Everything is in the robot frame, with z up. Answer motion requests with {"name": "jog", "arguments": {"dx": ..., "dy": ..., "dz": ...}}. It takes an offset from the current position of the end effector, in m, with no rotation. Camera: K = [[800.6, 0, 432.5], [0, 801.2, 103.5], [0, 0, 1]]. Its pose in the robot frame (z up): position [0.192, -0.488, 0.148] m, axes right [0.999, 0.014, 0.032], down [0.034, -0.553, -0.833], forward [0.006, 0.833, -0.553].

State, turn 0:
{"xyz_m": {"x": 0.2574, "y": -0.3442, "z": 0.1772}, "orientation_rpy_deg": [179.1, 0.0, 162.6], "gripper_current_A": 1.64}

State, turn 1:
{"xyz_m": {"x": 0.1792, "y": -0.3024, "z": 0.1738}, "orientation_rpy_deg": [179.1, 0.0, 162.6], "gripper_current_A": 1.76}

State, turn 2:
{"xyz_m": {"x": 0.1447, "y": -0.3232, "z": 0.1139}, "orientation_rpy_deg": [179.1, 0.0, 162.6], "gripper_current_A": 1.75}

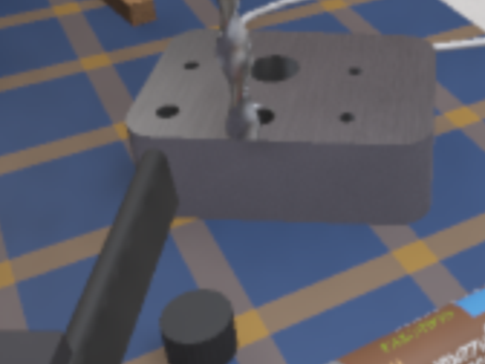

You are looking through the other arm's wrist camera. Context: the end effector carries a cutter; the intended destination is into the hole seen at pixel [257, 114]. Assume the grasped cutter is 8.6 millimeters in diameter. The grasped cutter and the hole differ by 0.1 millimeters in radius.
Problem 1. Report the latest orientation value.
[179.1, 0.0, 162.6]

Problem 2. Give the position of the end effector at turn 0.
{"x": 0.2574, "y": -0.3442, "z": 0.1772}

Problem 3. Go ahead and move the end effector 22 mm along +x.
{"name": "jog", "arguments": {"dx": 0.0220, "dy": 0.0000, "dz": 0.0000}}
